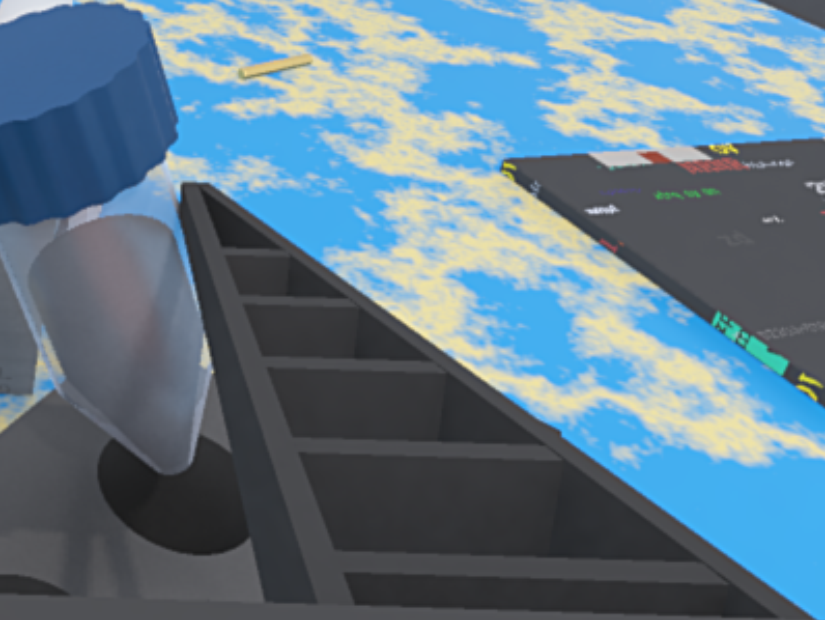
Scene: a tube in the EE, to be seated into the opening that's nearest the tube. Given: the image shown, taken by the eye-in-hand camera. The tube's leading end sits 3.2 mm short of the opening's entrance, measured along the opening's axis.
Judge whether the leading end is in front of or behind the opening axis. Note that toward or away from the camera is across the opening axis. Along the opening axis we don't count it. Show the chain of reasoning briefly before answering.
Leading end at [173, 459], opening at [179, 486]
Gap along the axis ≈ 3.2 mm
Pushed straight in, it lands at [167, 474]
Its miss has a component of 6.2 px away from the viewer
Scale that way ≈ 4.63 px/mm
Offset = 6.2 / 4.63 = 1.3 mm
Final answer: Behind
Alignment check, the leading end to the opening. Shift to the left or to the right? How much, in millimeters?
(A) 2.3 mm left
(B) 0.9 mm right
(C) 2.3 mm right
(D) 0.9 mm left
C
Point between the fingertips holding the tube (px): [68, 195]
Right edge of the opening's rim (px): [259, 520]
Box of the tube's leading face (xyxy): [153, 444, 192, 474]
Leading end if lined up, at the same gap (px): [185, 471]
